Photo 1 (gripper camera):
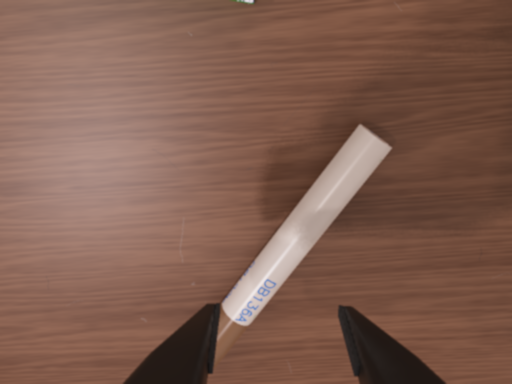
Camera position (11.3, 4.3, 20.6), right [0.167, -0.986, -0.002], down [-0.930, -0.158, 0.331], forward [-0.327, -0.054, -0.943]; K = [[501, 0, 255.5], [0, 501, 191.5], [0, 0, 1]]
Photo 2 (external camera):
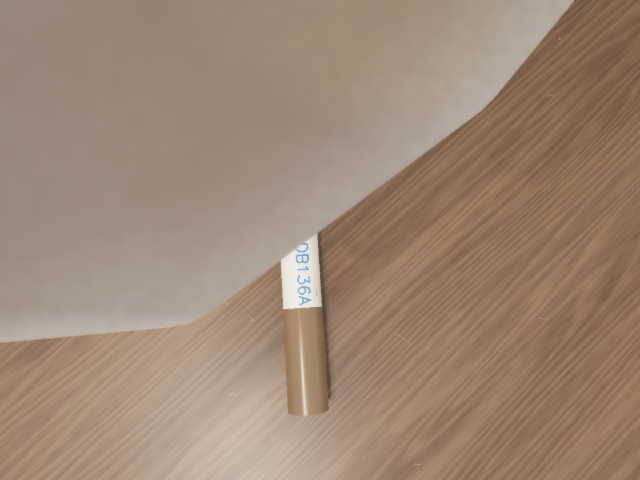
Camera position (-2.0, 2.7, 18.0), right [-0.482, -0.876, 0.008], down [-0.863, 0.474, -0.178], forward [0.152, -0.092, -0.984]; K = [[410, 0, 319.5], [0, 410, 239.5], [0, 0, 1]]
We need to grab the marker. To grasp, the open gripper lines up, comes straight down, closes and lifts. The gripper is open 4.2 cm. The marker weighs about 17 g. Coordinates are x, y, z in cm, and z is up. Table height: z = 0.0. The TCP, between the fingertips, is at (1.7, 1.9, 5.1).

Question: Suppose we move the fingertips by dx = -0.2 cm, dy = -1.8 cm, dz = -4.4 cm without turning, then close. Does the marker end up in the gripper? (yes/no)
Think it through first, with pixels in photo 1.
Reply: Open fingertips: (266, 263) and (360, 265)
Their height above the table: 0.7 cm
Way in: a finger hits the marker at (265, 275).
Answer: no

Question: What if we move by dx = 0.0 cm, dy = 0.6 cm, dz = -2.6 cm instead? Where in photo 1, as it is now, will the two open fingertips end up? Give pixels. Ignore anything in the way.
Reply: (211, 270) and (314, 272)

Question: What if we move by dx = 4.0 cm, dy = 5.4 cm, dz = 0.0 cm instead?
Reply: (73, 177) and (202, 179)

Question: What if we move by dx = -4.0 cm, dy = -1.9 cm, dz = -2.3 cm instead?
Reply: (254, 365) and (352, 366)
